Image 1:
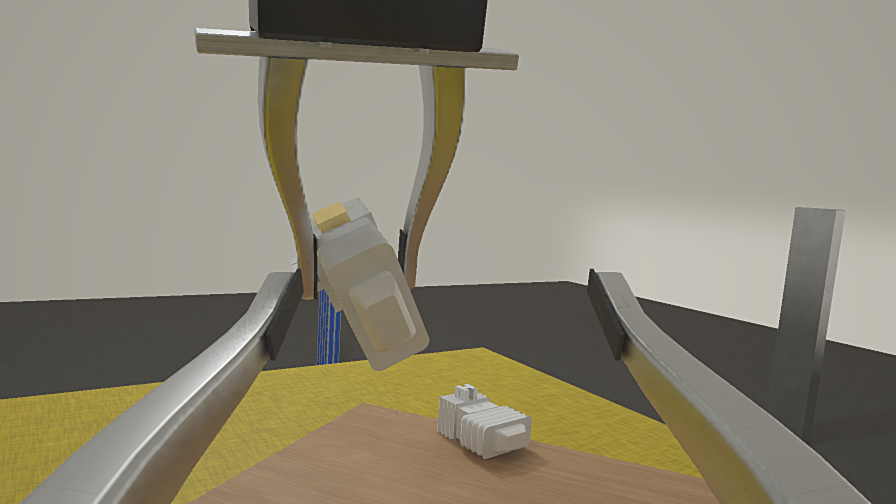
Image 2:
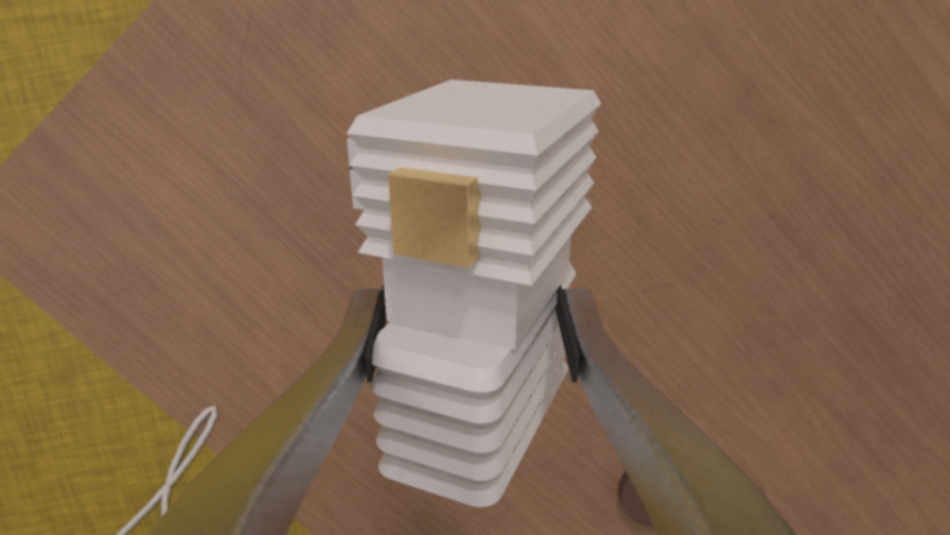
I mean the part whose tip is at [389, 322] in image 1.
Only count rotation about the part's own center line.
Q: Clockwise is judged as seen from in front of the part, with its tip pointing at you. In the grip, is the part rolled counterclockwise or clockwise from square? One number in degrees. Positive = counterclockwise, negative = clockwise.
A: 24
